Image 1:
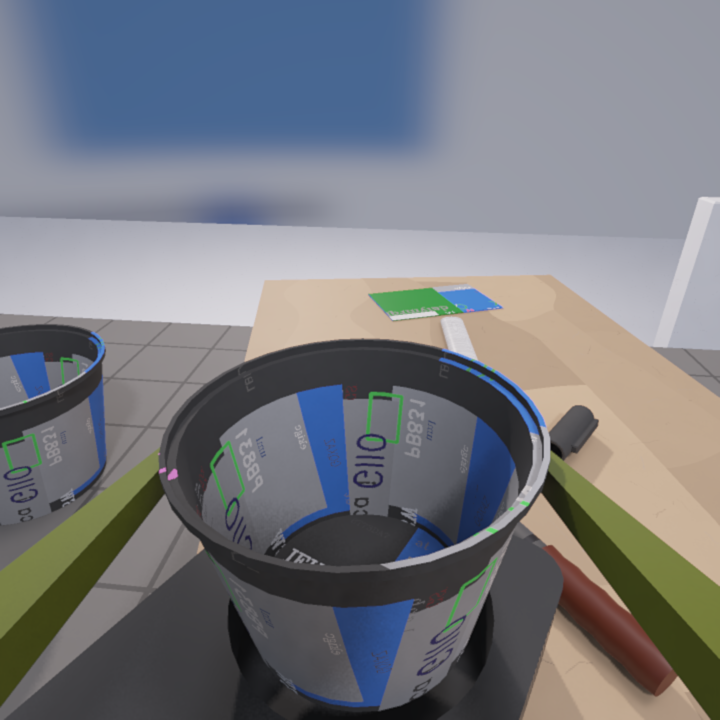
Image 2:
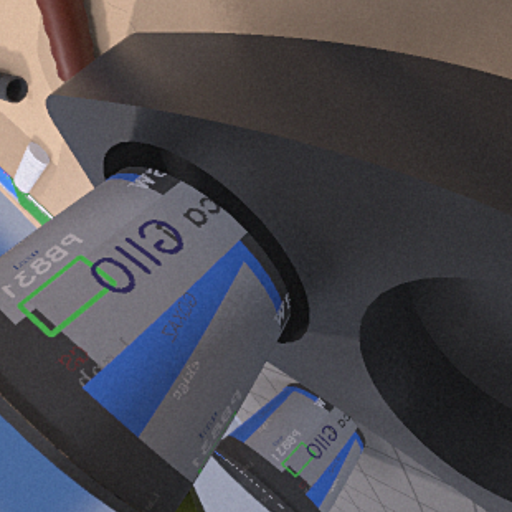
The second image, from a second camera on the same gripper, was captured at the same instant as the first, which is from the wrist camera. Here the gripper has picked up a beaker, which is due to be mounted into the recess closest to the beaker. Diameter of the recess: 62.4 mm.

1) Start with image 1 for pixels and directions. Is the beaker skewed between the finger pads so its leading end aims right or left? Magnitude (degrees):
right, 2°
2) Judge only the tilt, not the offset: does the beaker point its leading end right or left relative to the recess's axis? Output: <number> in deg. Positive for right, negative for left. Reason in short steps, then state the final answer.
Leading end at (361, 594)
50 mm back along its center line: (354, 418)
If it were straight, that would be at (364, 418)
The difference has a component of 10.5 px left
At about 5.25 px/mm, that's 10.5 / 5.25 = 2.0 mm
Its rear end leans asin(2.0 / 50) = 2° that way, so its leading end points right
So: +2
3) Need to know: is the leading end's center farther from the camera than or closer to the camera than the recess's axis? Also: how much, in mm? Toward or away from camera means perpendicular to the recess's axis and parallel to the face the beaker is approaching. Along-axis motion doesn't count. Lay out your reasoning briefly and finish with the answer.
Image 1: leading end at (361, 594), recess at (360, 592)
Image 2: leading end at (197, 252), recess at (198, 250)
Let g be the gap along the axis, d the offset away from image 1's camera, and s the offset to the right in image 1
s ≈ 0.2 mm
In image 1 it looks -0.2 mm out along the axis: 0.61 g + 0.79 d = -0.2
In image 2 it looks 0.7 mm out along the axis: 0.93 g + 0.35 d - 0.11 s = 0.7
Solving: g = 1.2 mm, d = -1.2 mm
So: closer, 1.2 mm
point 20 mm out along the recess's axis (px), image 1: (361, 532)
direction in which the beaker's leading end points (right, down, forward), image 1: [0.03, 0.89, 0.46]
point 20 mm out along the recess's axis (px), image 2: (140, 310)
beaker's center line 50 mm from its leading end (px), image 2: (47, 417)
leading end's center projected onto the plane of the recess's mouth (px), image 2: (200, 249)
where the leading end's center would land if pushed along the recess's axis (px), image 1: (361, 597)
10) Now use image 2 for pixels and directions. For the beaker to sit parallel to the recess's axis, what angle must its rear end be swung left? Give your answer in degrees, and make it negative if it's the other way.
+2
